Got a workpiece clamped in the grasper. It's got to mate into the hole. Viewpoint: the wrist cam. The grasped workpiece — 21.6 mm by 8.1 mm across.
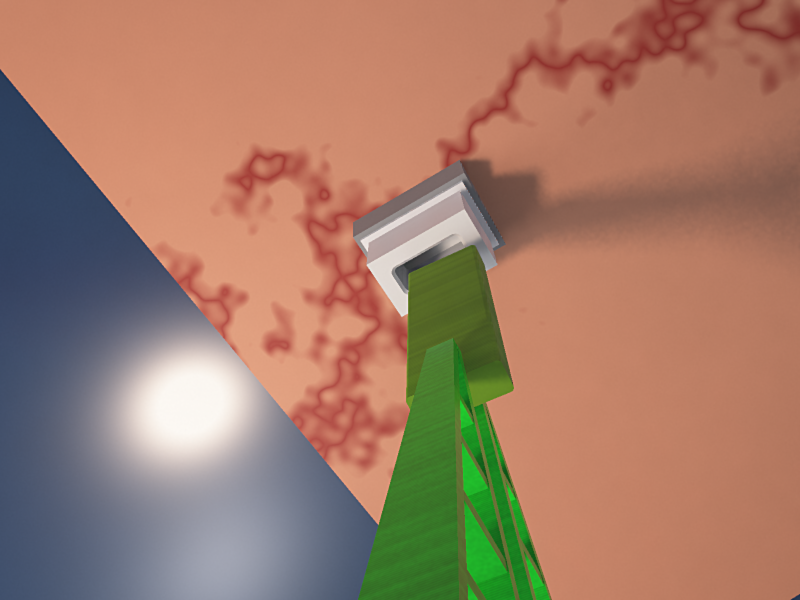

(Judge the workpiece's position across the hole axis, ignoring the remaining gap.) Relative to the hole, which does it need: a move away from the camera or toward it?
away
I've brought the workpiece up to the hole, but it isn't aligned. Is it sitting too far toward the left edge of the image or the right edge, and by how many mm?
The right edge, 4.1 mm
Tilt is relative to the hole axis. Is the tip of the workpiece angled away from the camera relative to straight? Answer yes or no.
yes
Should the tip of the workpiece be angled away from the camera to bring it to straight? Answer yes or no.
no
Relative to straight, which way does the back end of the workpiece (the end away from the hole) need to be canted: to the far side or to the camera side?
Far side
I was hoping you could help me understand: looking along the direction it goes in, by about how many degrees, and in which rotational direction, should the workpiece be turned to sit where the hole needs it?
5° counterclockwise
